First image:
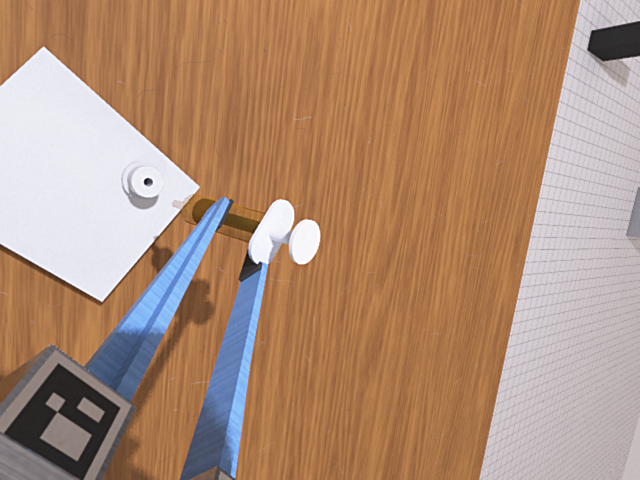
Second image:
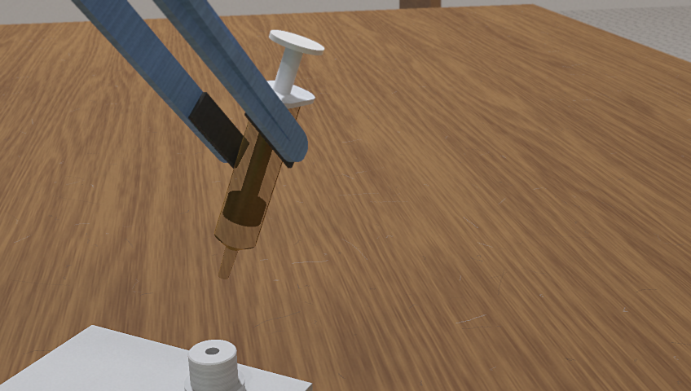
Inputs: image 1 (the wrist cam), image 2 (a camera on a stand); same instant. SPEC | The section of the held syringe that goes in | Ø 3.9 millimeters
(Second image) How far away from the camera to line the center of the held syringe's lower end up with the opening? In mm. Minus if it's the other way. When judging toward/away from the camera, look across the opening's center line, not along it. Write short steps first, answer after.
The second image: leading end at (223, 276), opening at (212, 351)
The first image: leading end at (174, 203), opening at (148, 182)
Let g be the gap along the axis, d the offset away from the second image's camera, and s the offset to the right in the second image
s ≈ 4.9 mm
In the second image it looks 21.5 mm out along the axis: 0.86 g + 0.51 d - 0.01 s = 21.5
In the first image it looks 5.4 mm across the axis (down is positive): -0.98 d - 0.22 s = 5.4
Solving: g = 29.0 mm, d = -6.6 mm
Answer: 6.6
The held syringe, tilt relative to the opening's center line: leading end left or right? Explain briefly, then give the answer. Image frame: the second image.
Leading end at (223, 276)
50 mm back along its center line: (271, 122)
If it were straight, that would be at (212, 114)
The difference has a component of 58.3 px right
At about 3.61 px/mm, that's 58.3 / 3.61 = 16.1 mm
Its back end leans asin(16.1 / 50) = 19° that way, so its leading end points left
Answer: Left
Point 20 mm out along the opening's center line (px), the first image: (159, 185)
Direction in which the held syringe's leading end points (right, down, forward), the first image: [-0.80, -0.23, 0.55]
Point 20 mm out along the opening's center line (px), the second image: (208, 294)
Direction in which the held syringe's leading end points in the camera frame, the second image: [-0.32, 0.89, 0.32]
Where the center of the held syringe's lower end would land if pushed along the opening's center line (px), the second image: (228, 360)
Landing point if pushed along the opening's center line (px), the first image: (157, 196)
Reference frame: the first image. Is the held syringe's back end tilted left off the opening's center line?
No
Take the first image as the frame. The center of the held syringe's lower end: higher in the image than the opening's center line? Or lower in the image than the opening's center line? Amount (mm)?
Lower, 7.3 mm
